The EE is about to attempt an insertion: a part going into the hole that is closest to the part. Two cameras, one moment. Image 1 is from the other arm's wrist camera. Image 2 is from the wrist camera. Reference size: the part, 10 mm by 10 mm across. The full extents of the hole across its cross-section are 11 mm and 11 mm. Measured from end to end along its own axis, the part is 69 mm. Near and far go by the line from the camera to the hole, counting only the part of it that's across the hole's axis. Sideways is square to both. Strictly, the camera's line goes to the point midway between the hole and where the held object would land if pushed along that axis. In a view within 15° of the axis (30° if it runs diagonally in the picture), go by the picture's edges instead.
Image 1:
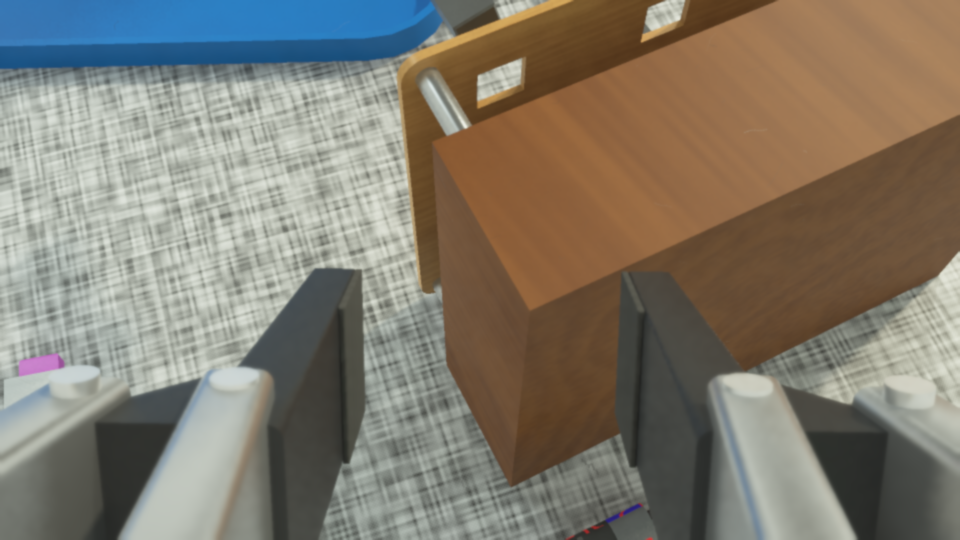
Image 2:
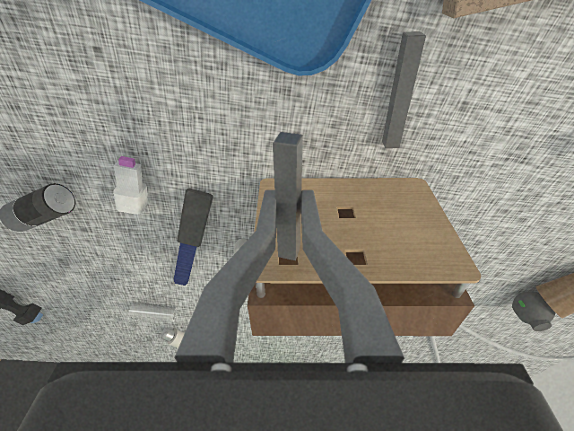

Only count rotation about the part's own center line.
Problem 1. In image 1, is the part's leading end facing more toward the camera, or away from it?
toward
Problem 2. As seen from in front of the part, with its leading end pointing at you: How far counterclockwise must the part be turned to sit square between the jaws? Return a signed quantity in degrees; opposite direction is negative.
-16
